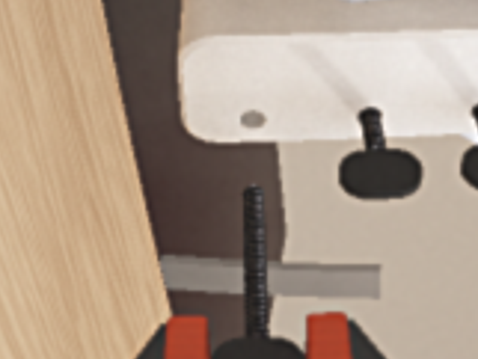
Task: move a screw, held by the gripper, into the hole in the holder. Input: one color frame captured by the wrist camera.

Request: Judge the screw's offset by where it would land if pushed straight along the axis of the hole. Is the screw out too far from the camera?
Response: Yes
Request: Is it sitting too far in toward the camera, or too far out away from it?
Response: Too far out away from it
